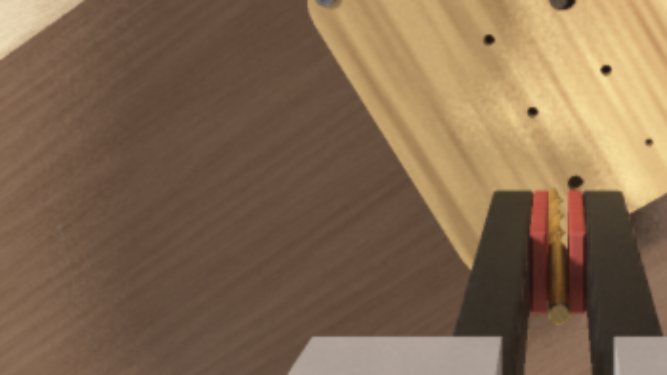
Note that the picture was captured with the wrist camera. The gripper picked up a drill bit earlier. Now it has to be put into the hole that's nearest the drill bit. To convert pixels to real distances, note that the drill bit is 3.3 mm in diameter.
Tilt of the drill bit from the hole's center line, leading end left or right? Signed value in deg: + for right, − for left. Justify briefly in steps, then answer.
Leading end at (554, 194)
50 mm back along its center line: (559, 311)
If it were straight, that would be at (544, 327)
The difference has a component of 13.9 px right
At about 6.9 px/mm, that's 13.9 / 6.9 = 2.0 mm
Its tail end leans asin(2.0 / 50) = 2° that way, so its leading end points left
So: -2
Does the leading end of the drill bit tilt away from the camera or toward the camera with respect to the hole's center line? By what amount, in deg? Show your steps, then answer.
If it were straight, the drill bit would be seen about 22° from end-on
It's seen about 19° from end-on
Its tail end leans 22 - 19 = 3° toward the camera, so its leading end points away from the camera
So: away, 3 deg
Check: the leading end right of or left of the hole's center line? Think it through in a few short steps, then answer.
Leading end at (554, 194), hole at (575, 183)
Gap along the axis ≈ 6.6 mm
Pushed straight in, it lands at (555, 182)
Its miss has a component of 20.1 px left
Scale that way ≈ 4.72 px/mm
Offset = 20.1 / 4.72 = 4.3 mm
So: left
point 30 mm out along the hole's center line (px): (575, 246)
